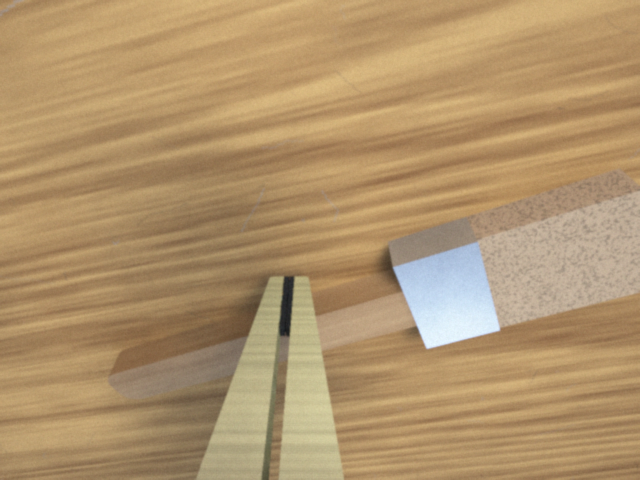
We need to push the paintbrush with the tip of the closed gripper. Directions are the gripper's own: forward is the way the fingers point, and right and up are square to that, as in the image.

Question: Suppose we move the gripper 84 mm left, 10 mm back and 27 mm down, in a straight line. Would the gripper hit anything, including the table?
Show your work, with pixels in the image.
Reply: Path of the gripper's tip: [289, 280] to [54, 354]
Height above the table: 7 mm to 17 mm
Nothing is in the way.
Answer: No

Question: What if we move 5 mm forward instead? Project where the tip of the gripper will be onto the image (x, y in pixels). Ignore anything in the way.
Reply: [291, 270]

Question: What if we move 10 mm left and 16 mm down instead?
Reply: [262, 314]
